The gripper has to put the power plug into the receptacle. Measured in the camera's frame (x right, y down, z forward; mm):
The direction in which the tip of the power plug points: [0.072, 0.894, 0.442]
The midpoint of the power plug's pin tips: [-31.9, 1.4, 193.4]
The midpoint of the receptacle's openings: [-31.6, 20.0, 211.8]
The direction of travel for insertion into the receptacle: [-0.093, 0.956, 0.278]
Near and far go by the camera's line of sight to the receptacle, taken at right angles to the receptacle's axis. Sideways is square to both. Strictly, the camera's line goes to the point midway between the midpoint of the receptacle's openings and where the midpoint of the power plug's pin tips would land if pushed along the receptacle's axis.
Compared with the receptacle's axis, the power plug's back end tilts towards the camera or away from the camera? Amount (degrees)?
Towards, 8.9°

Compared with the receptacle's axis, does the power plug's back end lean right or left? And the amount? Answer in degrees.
Left, 10.7°

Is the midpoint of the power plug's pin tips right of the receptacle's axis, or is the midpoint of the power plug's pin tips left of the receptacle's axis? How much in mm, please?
Left, 4 mm

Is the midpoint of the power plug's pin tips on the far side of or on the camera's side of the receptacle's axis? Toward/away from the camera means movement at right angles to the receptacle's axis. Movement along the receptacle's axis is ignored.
Camera's side
